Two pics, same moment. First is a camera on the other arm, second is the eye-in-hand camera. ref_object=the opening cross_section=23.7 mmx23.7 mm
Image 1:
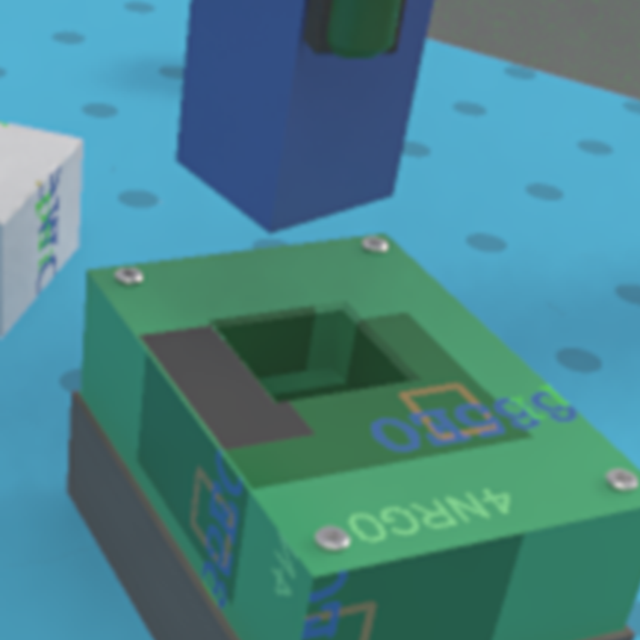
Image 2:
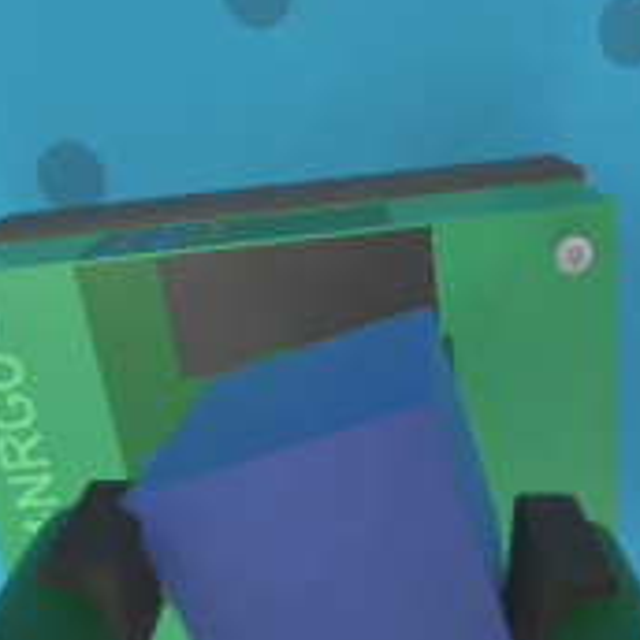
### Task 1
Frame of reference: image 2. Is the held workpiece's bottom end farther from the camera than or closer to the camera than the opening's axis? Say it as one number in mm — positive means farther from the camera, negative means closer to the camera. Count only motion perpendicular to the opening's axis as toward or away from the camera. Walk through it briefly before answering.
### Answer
Image 2: leading end at (359, 447), opening at (364, 438)
Image 1: leading end at (283, 178), opening at (312, 349)
Let g be the gap along the axis, d the offset away from image 2's camera, and s the offset to the right in image 2
s ≈ -0.6 mm
In image 2 it looks 0.9 mm out along the axis: 0.33 g + 0.94 d + 0.01 s = 0.9
In image 1 it looks 23.3 mm out along the axis: 0.87 g + 0.22 d + 0.45 s = 23.3
Solving: g = 29.5 mm, d = -9.4 mm
So: -9.4
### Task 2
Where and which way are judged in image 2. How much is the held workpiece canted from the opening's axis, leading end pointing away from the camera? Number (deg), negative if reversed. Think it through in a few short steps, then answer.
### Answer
Leading end at (359, 447)
30 mm back along its center line: (335, 576)
If it were straight, that would be at (363, 584)
The difference has a component of 8.2 px closer to the camera
At about 11.82 px/mm, that's 8.2 / 11.82 = 0.7 mm
Its back end leans asin(0.7 / 30) = 1° that way, so its leading end points farther from the camera
So: 1
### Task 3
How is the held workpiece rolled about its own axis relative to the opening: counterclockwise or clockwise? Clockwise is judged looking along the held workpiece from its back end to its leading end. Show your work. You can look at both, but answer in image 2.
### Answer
Across its leading end, its midline runs from (256, 480) to (465, 413)
Matched to the opening, that would run from (249, 457) to (470, 437)
So it's rolled about 13° counterclockwise
So: counterclockwise
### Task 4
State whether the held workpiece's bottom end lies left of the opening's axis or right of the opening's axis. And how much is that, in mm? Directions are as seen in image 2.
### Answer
left, 0.6 mm
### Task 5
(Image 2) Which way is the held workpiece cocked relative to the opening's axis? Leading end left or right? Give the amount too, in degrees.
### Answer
right, 4 deg
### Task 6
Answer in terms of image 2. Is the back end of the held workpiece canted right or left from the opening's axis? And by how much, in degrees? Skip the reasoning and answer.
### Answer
left, 4 deg
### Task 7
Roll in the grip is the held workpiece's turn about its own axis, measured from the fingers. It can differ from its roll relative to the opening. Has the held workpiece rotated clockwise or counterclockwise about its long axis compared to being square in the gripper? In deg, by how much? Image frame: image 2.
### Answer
counterclockwise, 22 deg
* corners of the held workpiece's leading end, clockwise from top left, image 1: (175, 161), (296, 128), (393, 196), (269, 234)
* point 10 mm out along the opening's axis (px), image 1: (322, 293)
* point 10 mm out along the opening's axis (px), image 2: (365, 465)
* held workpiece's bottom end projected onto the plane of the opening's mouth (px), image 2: (356, 367)
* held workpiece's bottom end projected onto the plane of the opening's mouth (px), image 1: (258, 356)
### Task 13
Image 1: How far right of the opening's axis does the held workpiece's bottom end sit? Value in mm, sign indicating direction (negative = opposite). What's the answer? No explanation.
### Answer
-8.3
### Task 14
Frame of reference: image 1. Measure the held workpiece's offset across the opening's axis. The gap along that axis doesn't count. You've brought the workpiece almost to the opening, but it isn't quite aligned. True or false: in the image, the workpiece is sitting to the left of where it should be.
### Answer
True
